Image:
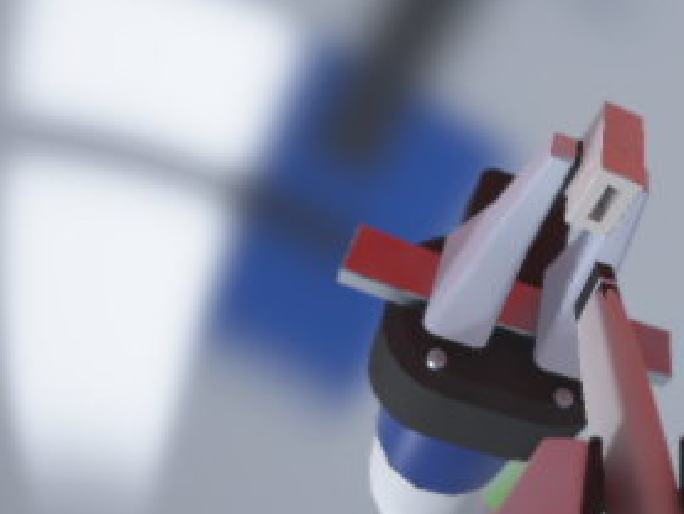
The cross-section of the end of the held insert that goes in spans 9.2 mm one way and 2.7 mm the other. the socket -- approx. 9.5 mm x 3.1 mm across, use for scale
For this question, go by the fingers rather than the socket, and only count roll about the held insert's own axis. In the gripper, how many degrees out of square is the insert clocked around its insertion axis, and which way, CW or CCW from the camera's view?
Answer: 26° CW
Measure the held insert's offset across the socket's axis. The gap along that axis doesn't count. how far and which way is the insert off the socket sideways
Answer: 1.2 mm left
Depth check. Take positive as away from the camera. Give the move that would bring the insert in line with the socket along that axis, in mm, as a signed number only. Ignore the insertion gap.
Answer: +8.6
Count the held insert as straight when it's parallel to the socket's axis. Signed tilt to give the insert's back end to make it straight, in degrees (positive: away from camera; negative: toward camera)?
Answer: +12°
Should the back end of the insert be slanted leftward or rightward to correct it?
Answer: It should be slanted leftward.
